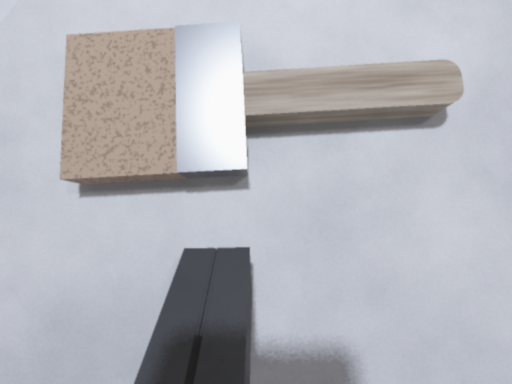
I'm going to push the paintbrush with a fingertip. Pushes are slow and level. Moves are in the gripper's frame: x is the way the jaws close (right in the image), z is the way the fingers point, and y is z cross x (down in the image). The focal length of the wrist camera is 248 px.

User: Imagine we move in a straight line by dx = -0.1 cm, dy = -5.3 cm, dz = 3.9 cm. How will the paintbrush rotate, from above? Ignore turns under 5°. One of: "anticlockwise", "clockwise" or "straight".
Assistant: straight

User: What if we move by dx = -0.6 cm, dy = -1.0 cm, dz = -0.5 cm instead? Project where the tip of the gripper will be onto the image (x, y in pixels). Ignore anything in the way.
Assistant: (198, 261)

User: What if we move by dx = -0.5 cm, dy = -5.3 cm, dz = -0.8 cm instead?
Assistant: (172, 137)

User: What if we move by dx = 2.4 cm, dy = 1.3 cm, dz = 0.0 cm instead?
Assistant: (284, 292)
